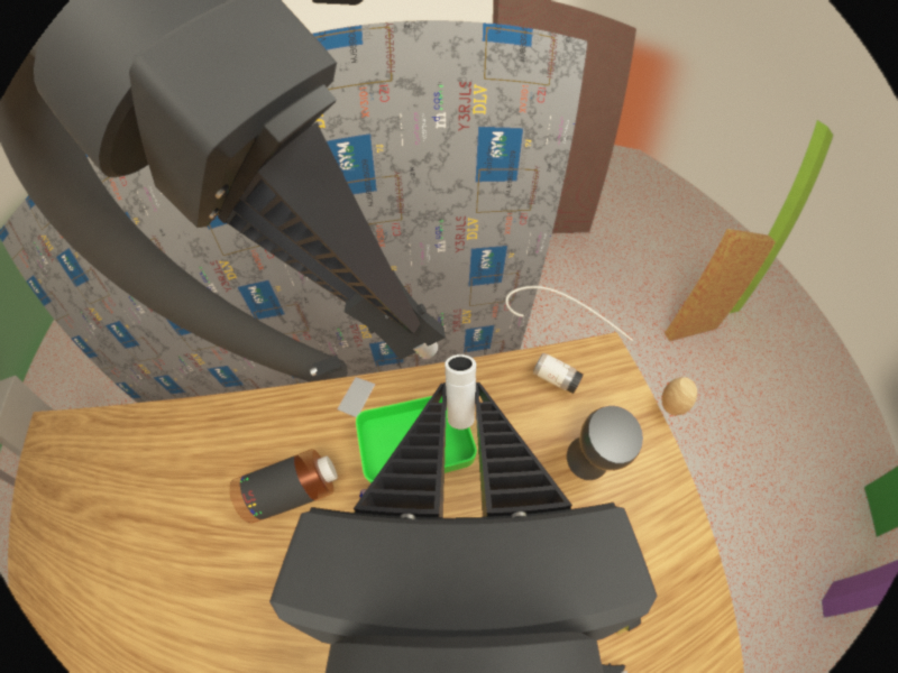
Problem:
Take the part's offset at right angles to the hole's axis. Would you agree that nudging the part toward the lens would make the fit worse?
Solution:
No

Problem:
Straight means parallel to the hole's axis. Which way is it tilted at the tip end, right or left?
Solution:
right

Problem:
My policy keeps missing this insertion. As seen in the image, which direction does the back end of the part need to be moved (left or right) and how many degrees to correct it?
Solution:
Right, 29 degrees

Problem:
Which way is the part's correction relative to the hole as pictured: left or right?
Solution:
Right

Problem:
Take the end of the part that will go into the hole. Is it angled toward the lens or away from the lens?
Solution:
Away from the lens

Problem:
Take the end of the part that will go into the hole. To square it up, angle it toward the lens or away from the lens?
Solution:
Toward the lens
